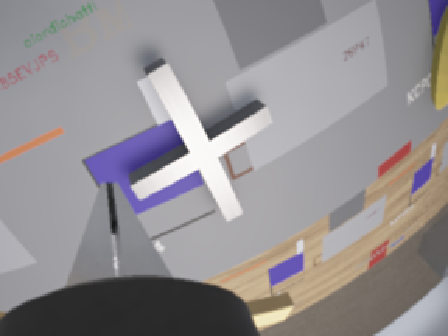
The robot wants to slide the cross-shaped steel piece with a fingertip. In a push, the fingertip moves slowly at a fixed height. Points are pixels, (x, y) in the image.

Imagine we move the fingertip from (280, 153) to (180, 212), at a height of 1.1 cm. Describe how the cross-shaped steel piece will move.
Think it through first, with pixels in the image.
In the image, it goes mostly left.
The center of mass is at (200, 149).
The push's line passes below the center of mass.
Pushing left, below the center of mass, turns it clockwise.
Answer: It slides, and turns clockwise by about 35° (seen from above).
